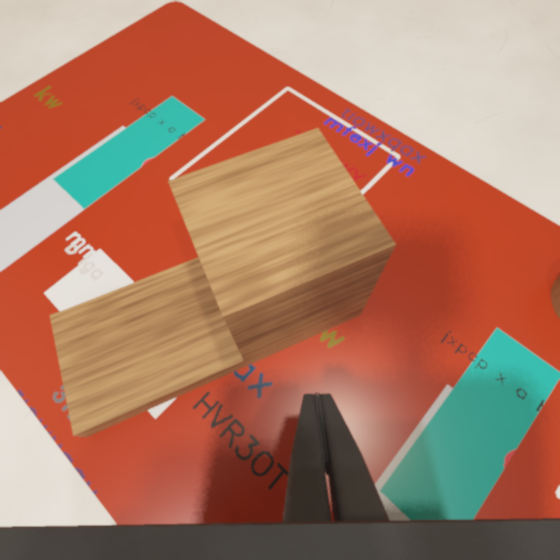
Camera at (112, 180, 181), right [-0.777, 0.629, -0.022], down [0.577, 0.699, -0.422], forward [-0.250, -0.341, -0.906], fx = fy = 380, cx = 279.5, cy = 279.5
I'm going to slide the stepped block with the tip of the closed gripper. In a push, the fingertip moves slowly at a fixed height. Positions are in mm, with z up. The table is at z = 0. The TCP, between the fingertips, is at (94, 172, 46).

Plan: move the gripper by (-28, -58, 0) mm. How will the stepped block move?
It slides, and turns counterclockwise by about 15° (seen from above).
